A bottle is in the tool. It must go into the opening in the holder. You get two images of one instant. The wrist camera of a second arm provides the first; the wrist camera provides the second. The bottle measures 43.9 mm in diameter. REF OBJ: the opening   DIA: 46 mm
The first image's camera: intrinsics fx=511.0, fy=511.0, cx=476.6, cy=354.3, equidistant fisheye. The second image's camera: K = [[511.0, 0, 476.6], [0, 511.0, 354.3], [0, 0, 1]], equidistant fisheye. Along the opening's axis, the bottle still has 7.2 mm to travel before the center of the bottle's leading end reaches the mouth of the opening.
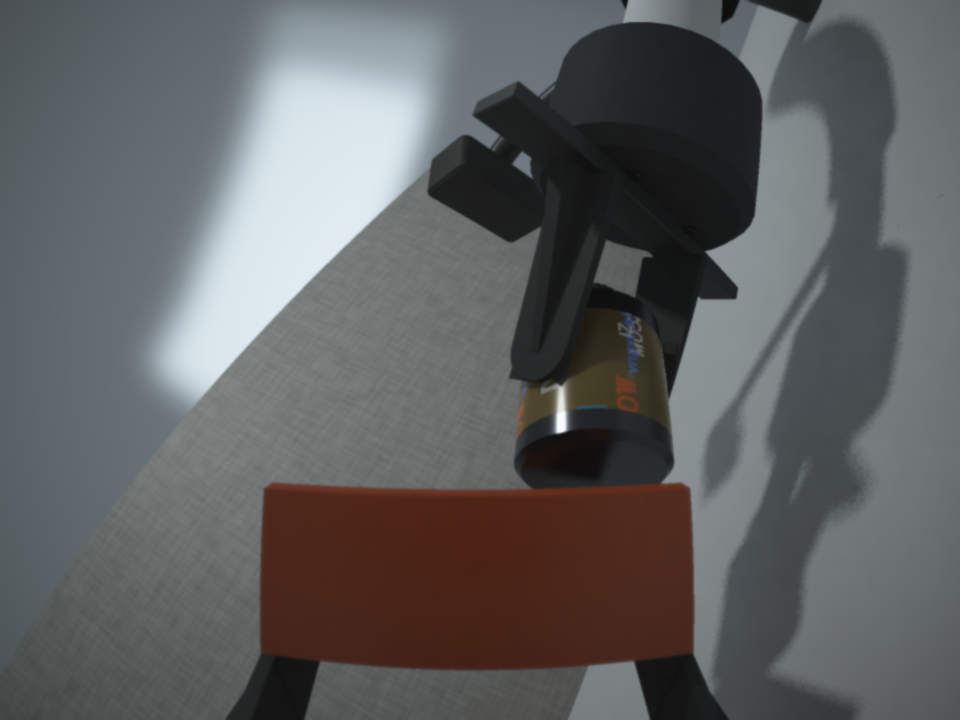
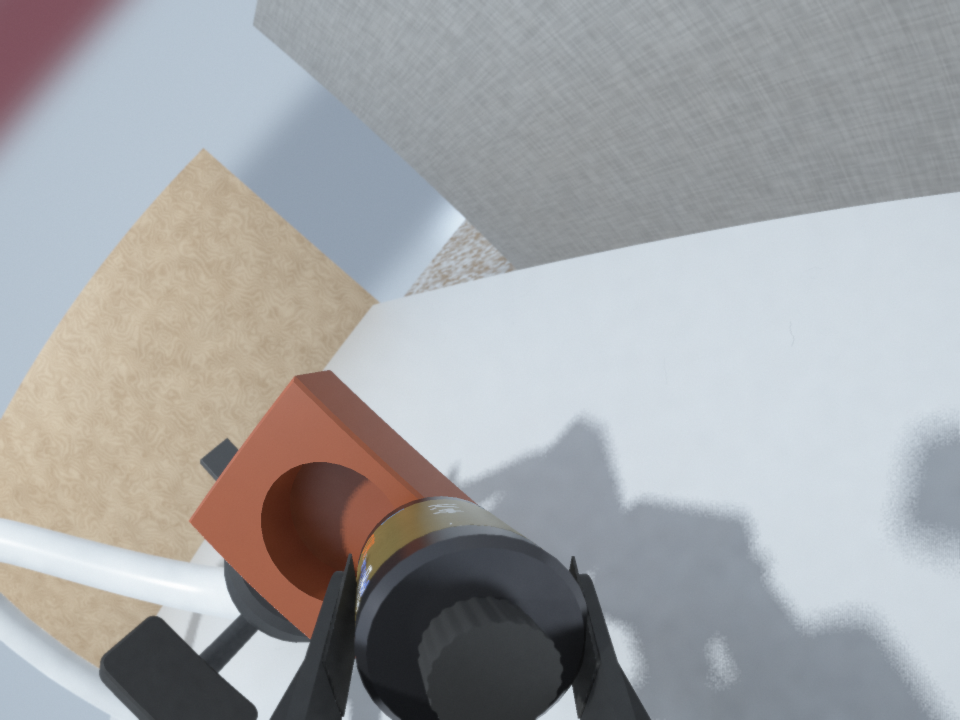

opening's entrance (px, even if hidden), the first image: (489, 501)
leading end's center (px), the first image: (594, 475)
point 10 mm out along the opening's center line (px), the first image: (489, 457)
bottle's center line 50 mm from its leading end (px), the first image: (591, 334)
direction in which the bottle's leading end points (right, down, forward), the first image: [-0.12, 0.78, -0.61]
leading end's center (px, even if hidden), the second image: (438, 573)
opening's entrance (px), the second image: (329, 536)
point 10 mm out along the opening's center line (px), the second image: (316, 549)
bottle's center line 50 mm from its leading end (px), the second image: (478, 650)
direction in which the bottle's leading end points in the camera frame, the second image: [-0.21, 0.13, 0.97]
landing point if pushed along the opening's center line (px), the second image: (442, 562)
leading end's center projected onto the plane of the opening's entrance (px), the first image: (595, 502)

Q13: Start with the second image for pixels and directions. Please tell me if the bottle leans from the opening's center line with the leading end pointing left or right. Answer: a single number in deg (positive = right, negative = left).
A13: -17

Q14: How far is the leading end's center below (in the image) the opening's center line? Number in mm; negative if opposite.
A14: 5.3

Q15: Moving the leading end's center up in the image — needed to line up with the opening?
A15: yes

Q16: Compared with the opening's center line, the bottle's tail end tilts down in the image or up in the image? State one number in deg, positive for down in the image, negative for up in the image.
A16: -9

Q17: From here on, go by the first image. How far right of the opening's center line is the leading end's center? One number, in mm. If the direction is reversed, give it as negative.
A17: 26.0
